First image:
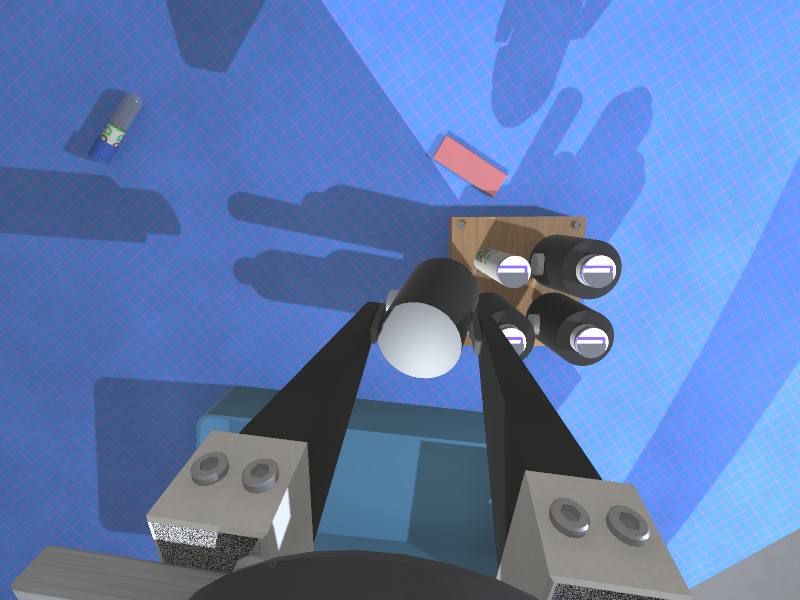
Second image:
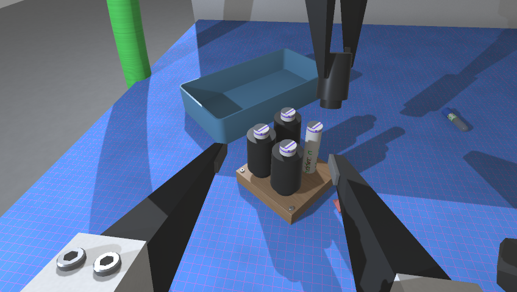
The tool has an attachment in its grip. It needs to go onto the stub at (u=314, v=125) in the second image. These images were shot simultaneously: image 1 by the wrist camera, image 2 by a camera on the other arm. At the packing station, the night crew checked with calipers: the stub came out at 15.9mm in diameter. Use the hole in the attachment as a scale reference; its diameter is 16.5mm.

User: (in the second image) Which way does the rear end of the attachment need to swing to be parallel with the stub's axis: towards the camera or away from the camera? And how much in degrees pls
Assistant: Towards, 20°

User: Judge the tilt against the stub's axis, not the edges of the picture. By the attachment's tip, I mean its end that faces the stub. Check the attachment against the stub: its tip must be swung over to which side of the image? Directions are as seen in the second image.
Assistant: Left

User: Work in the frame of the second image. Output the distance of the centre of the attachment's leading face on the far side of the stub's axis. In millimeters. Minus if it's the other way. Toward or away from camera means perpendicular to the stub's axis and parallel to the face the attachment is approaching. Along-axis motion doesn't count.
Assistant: 32

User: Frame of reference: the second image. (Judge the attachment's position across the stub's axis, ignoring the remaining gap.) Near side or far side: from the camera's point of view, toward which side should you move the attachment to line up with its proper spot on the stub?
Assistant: Near side

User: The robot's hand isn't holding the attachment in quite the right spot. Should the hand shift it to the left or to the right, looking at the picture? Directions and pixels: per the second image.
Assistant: It should shift it to the left.

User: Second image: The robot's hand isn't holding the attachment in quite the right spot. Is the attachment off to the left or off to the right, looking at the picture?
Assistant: It's off to the right.
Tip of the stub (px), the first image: [514, 272]
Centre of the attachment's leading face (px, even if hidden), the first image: [445, 284]
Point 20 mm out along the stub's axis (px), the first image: [527, 277]
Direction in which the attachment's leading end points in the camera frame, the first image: [0.28, -0.40, 0.87]
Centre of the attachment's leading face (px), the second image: [330, 106]
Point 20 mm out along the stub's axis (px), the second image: [317, 109]
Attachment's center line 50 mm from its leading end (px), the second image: [336, 58]
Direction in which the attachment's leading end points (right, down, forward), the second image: [-0.02, 0.93, 0.36]
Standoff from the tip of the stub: 4 mm
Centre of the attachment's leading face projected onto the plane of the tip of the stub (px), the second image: [329, 109]
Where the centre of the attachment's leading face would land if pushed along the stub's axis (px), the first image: [445, 283]

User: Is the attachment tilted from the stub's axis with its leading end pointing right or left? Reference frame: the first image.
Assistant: Right

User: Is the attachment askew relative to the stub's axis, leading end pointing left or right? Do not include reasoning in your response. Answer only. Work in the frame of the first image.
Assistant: Right

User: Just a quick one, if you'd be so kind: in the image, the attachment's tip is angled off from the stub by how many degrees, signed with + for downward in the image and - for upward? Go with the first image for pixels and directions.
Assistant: -13°

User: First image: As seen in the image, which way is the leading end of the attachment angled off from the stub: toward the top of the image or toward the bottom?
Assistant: top
